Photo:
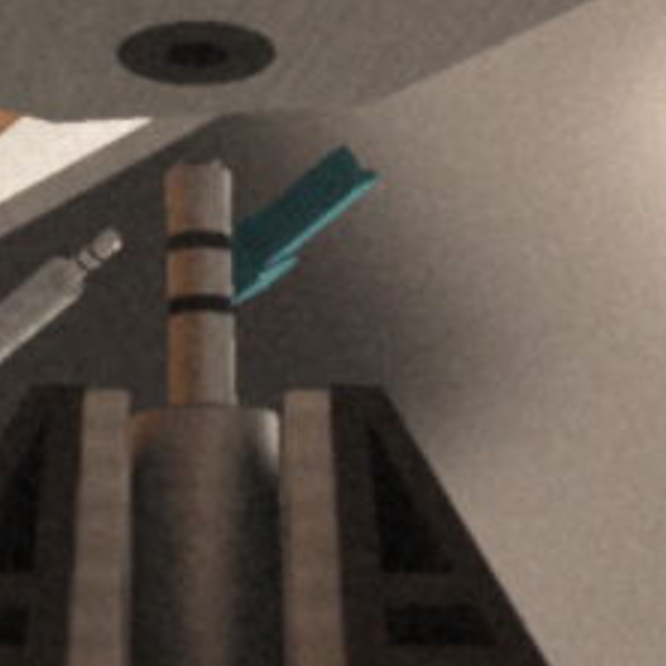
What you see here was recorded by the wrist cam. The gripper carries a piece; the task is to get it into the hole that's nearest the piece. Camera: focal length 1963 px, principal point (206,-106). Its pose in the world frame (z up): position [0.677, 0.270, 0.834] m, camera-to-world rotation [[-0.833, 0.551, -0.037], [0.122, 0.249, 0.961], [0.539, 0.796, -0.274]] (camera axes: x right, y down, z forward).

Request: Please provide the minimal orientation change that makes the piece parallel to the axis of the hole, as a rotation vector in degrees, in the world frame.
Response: [4, 0, -3]

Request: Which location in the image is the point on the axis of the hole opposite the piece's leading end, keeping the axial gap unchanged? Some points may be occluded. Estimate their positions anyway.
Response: (197,163)

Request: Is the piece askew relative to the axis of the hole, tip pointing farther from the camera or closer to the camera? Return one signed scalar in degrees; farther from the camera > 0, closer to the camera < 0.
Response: -5

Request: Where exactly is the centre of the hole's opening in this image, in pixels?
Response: (196,54)

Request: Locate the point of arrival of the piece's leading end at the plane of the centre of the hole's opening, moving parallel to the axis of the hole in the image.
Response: (196,54)

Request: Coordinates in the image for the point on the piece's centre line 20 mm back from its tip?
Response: (205,535)

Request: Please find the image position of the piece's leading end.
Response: (197,164)

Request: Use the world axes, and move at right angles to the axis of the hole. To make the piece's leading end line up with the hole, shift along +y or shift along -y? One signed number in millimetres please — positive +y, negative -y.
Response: 0.0

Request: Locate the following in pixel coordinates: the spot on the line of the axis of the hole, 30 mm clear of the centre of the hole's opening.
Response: (200,596)

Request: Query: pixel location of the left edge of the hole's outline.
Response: (164,54)

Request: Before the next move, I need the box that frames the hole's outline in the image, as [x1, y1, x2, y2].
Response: [164, 41, 227, 66]

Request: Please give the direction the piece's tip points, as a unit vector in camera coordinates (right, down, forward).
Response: [-0.02, -0.92, 0.40]

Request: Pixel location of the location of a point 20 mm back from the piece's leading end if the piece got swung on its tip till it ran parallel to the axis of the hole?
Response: (200,530)
